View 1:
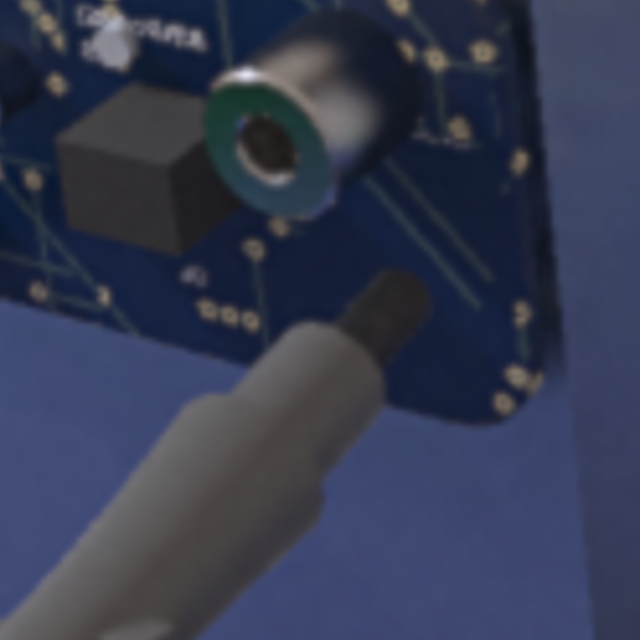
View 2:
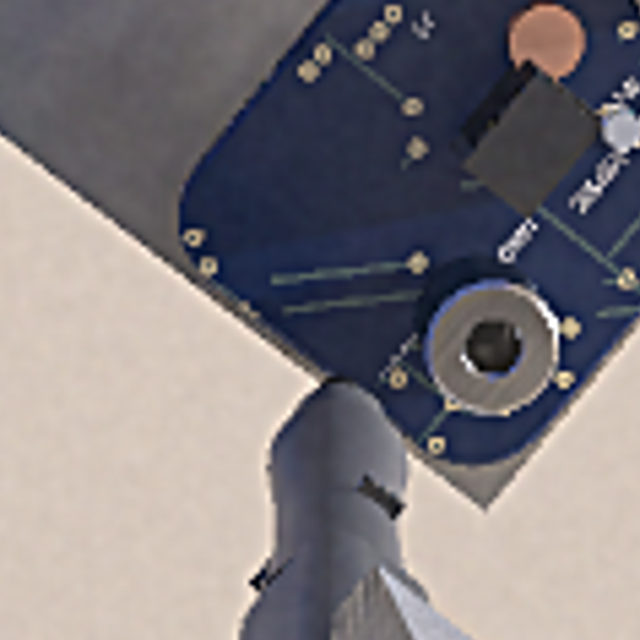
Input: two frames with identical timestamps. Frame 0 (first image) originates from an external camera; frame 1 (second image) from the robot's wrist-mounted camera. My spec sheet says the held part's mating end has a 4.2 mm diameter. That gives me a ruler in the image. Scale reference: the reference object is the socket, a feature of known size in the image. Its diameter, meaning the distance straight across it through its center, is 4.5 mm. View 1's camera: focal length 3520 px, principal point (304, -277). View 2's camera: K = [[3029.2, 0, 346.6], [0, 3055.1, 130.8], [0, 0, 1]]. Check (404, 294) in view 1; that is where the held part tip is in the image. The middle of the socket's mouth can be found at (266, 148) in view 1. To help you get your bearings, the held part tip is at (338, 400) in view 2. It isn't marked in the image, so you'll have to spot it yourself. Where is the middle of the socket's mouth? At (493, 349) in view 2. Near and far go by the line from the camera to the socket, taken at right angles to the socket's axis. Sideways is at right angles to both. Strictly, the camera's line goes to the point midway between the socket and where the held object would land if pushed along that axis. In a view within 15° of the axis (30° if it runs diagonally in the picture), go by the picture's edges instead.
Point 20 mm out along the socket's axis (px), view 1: (77, 297)
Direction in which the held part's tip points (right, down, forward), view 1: [0.51, -0.43, 0.75]
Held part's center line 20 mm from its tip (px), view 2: (337, 473)
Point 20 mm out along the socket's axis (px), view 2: (528, 417)
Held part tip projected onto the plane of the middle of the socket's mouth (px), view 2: (337, 395)
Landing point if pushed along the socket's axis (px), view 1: (417, 283)

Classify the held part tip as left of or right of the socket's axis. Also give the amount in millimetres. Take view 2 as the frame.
13.0 mm left

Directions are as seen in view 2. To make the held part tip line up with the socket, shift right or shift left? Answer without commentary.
Right

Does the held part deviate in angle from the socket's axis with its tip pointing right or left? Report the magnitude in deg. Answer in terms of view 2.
4° right

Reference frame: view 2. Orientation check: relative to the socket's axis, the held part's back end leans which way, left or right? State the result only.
Left

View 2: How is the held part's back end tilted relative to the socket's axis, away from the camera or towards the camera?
Towards

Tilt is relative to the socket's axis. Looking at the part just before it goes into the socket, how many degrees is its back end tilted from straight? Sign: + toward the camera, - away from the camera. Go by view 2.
+2°
